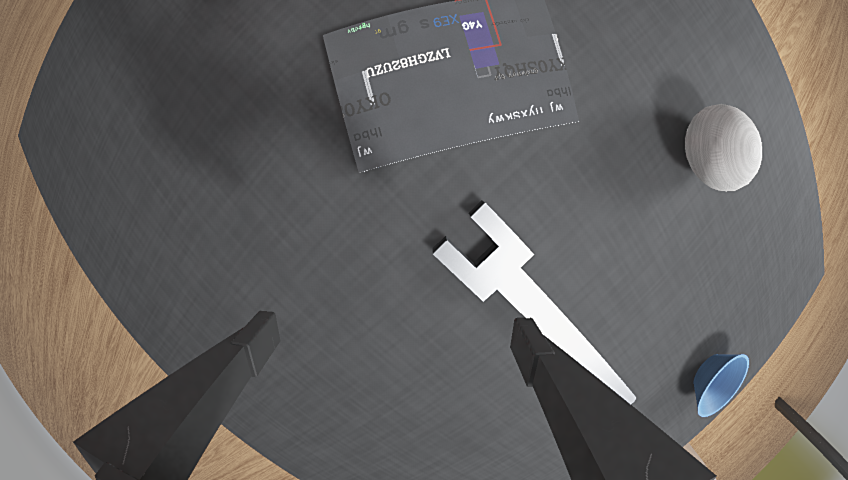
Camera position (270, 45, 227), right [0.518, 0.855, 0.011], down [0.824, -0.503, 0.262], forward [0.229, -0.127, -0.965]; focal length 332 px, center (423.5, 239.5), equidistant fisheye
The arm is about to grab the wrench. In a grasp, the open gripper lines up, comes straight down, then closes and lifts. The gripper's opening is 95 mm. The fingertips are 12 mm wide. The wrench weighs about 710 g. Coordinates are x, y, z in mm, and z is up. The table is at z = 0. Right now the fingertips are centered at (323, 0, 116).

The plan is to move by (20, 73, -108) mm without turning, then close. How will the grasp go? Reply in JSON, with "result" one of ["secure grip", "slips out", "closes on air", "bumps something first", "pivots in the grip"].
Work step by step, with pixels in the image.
Open fingertips: (441, 221) and (570, 224)
Their height above the table: 7 mm
Way in: clear.
The fingers overlap it by 6 mm from their tips.
Width at the pads: 30 mm
Once gripped, the pads press on it about 15° from head-on.
Weight: about 710 g
Center of mass: (558, 329), 109 mm horizontally from the middle of where it's gripped
That's more twist than the pads can resist.
Answer: {"result": "pivots in the grip"}
